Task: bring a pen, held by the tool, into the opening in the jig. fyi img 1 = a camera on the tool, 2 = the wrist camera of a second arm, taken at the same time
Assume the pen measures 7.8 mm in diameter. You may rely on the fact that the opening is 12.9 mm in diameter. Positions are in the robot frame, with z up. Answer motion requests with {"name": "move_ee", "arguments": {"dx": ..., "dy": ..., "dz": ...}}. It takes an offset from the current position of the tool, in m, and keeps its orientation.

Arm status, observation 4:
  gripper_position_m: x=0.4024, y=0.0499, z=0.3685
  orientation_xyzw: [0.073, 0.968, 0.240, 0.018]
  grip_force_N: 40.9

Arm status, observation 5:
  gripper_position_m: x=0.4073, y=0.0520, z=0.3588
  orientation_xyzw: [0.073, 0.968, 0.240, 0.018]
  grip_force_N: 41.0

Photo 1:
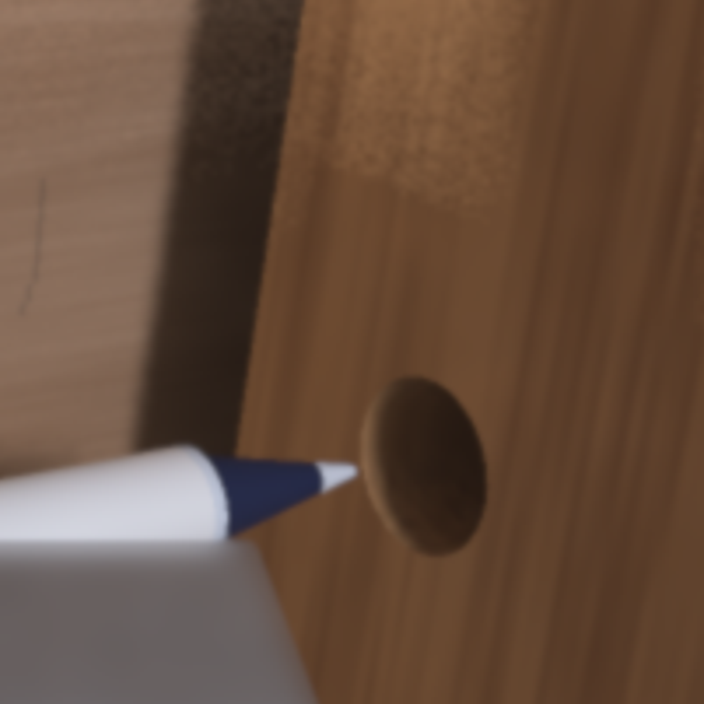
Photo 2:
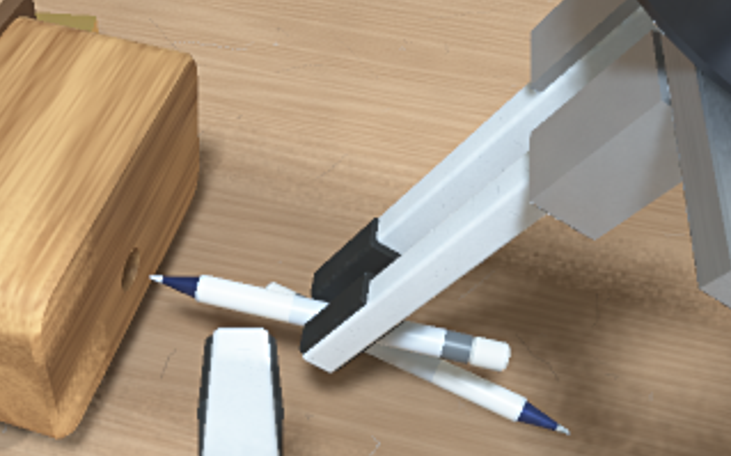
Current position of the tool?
x=0.4073, y=0.0520, z=0.3588
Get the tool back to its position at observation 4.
{"name": "move_ee", "arguments": {"dx": -0.0049, "dy": -0.0021, "dz": 0.0097}}
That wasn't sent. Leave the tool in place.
{"name": "move_ee", "arguments": {"dx": 0.0000, "dy": 0.0000, "dz": 0.0000}}
